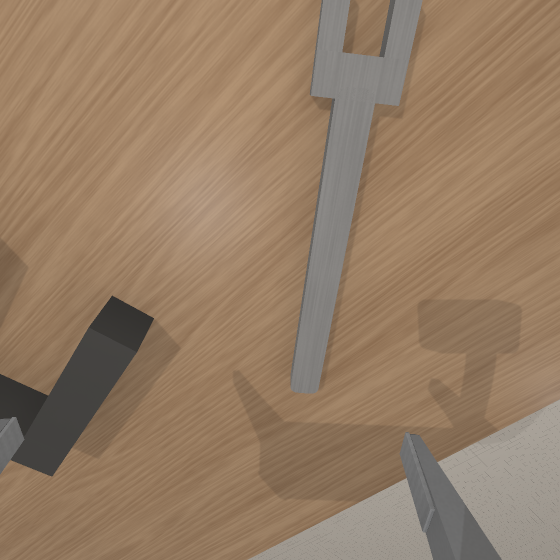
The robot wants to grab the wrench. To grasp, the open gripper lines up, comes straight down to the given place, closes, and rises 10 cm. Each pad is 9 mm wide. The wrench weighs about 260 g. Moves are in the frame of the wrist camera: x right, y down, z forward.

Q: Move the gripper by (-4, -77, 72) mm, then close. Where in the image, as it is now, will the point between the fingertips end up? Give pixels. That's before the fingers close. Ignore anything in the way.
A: (229, 208)

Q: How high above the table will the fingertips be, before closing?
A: 6 mm

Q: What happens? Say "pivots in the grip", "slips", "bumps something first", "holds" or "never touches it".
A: bumps something first
